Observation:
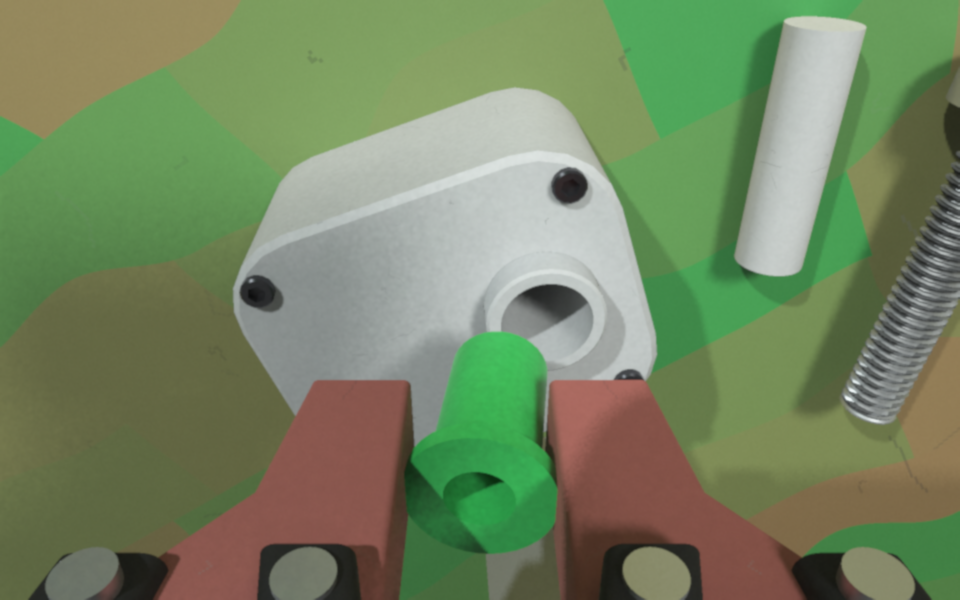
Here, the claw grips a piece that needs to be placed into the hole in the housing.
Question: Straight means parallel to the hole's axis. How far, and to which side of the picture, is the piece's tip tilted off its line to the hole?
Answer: 10° to the right
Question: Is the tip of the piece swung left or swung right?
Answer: It's swung right.
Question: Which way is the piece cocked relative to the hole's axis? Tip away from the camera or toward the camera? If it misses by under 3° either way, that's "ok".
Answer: ok
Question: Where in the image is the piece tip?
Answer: (499, 371)
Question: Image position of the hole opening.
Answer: (547, 324)
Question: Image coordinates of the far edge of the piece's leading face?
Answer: (507, 408)
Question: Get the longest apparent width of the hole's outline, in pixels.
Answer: 93 px
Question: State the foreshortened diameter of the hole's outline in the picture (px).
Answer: 76 px
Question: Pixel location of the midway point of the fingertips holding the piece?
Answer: (480, 420)
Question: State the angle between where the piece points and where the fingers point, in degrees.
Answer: 7°
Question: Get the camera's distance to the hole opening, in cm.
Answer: 9.2 cm
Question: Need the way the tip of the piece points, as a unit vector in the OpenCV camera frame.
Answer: [0.12, -0.51, 0.85]
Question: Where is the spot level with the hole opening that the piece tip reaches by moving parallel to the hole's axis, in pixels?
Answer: (494, 328)
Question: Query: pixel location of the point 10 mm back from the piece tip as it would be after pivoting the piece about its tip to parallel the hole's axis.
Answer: (507, 429)
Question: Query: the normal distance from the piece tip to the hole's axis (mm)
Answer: 6.7 mm
